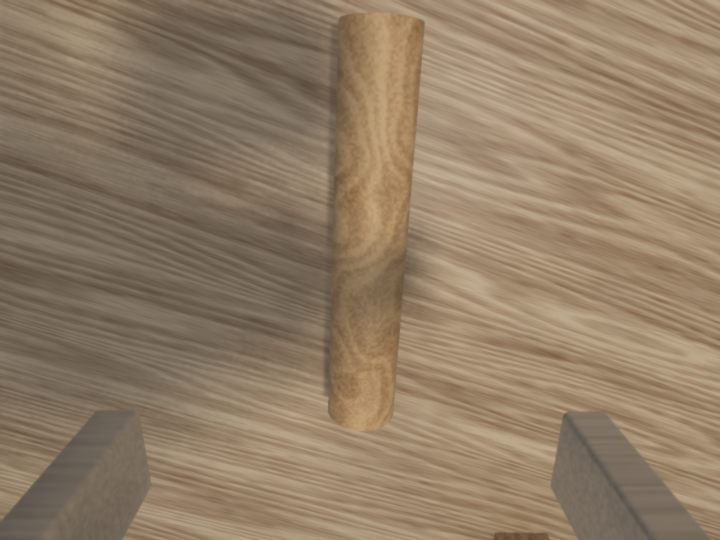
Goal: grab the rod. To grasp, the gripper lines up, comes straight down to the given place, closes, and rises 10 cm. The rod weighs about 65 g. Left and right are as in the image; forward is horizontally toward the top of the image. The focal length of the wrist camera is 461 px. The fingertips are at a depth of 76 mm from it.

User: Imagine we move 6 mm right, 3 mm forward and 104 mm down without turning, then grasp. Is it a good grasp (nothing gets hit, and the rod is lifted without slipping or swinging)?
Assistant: No.

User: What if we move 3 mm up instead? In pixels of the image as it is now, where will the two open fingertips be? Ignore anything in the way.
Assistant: (142, 457) and (559, 457)

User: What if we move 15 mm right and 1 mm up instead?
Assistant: (242, 447) and (646, 447)

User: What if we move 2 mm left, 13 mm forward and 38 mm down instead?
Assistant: (201, 285) and (485, 287)

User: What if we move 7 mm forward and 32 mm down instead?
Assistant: (206, 319) and (498, 320)

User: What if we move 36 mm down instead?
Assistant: (215, 341) and (493, 342)

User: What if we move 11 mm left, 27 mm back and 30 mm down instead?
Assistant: (171, 453) and (442, 454)
